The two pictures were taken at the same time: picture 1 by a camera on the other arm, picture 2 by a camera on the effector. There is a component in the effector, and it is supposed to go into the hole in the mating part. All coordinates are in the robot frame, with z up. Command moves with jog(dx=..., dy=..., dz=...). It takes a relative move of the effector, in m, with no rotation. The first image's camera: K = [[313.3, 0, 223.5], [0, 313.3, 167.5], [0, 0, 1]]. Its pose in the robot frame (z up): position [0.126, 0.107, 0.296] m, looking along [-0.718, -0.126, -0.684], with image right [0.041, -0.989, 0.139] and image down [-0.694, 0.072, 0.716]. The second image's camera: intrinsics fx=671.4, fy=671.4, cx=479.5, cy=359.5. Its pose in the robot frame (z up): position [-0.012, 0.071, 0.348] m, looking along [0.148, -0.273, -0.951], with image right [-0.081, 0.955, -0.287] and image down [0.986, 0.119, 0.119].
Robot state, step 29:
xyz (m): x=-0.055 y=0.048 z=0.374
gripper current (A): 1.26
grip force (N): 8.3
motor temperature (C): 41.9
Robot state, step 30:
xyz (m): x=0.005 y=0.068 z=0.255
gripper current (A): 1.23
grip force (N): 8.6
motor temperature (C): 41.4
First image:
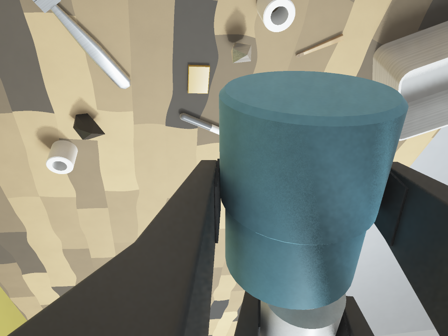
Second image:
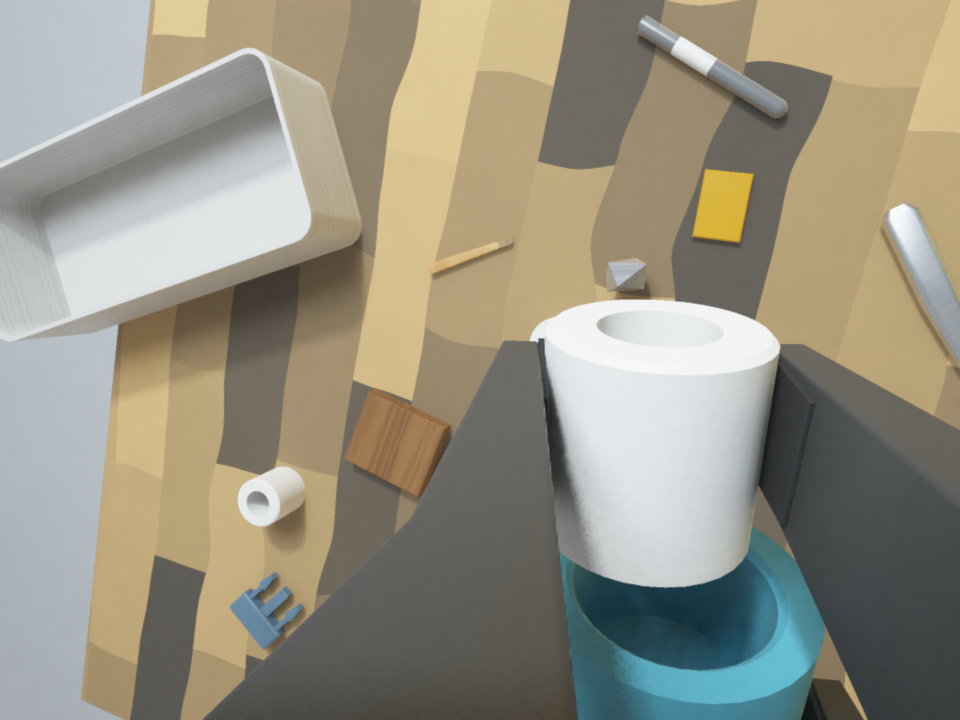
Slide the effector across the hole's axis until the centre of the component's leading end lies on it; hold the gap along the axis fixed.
jog(dx=-0.001, dy=0.005, dz=-0.003)
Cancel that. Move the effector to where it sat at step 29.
jog(dx=-0.060, dy=-0.020, dz=0.119)
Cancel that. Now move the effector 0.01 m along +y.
jog(dx=0.000, dy=0.010, dz=0.000)
